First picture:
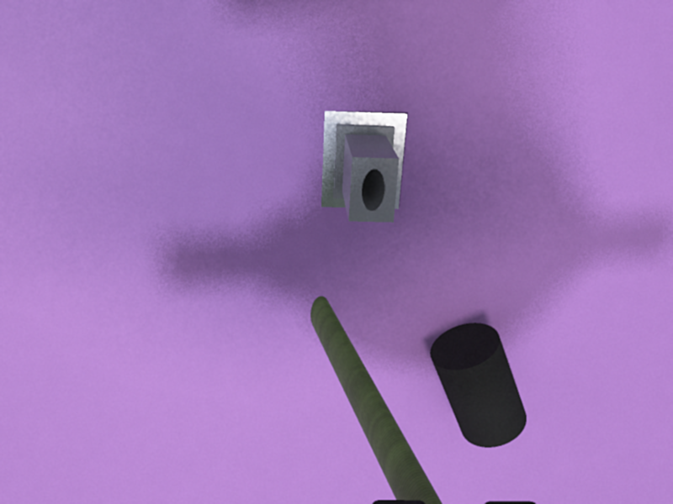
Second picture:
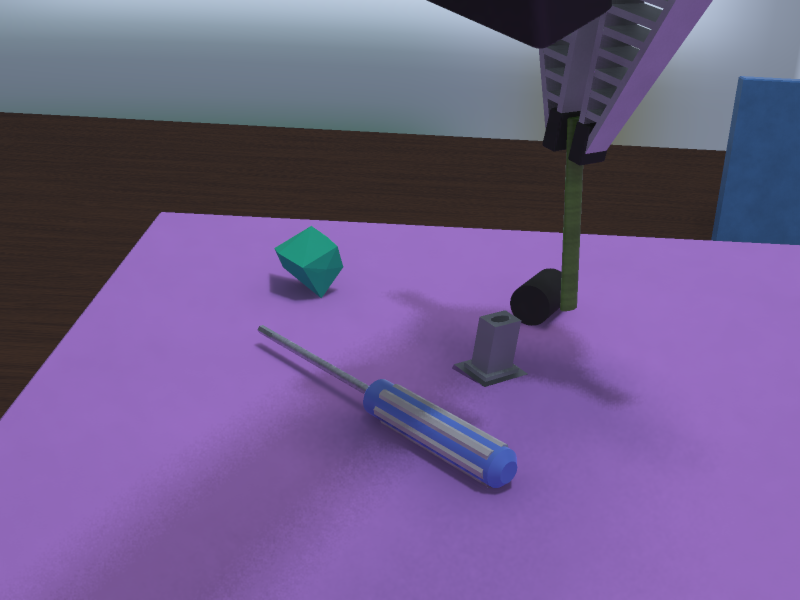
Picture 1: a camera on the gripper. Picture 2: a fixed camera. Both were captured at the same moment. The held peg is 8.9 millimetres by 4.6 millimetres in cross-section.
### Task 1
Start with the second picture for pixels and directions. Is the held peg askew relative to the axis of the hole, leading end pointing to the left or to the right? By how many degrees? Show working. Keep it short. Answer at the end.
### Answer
Leading end at (568, 309)
50 mm back along its center line: (573, 187)
If it were straight, that would be at (593, 194)
The difference has a component of 20.6 px to the left
At about 2.6 px/mm, that's 20.6 / 2.6 = 7.9 mm
Its rear end leans asin(7.9 / 50) = 9° that way, so its leading end points to the right
=> Right, 9°
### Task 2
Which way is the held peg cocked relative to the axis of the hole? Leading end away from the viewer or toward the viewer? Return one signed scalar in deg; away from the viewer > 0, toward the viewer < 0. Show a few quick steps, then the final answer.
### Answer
If it were straight, the held peg would be seen about 65° from end-on
It's seen about 73° from end-on
Its rear end leans 73 - 65 = 8° away from the viewer, so its leading end points toward the viewer
=> -8
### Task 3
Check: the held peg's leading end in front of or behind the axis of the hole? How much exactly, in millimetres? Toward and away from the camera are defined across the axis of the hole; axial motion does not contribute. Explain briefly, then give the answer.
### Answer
The second picture: leading end at (568, 309), hole at (500, 318)
The first picture: leading end at (320, 313), hole at (373, 190)
Let g be the gap along the axis, d the offset away from the second picture's camera, and s the offset to the right in the second picture
s ≈ 25.9 mm
In the second picture it looks 8.8 mm out along the axis: 0.9 g + 0.44 d - 0.02 s = 8.8
In the first picture it looks 21.2 mm out along the axis: 0.32 g + 0.9 d + 0.31 s = 21.2
Solving: g = 3.9 mm, d = 13.3 mm
=> Behind, 13.3 mm
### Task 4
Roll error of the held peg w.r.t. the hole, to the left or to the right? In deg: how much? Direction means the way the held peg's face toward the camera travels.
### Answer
Right, 2°
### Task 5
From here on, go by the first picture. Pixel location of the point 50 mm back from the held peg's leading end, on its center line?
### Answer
(401, 470)
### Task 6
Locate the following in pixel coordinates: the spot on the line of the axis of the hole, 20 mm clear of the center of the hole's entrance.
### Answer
(385, 223)
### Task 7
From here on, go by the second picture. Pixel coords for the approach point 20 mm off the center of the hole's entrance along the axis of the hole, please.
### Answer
(508, 273)
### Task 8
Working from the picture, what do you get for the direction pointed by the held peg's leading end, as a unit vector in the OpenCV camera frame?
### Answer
[0.01, 0.96, 0.28]
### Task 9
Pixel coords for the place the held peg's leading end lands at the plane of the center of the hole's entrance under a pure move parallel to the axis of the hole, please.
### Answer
(566, 317)
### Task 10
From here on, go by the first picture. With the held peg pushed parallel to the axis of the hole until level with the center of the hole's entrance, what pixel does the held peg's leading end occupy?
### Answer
(319, 305)
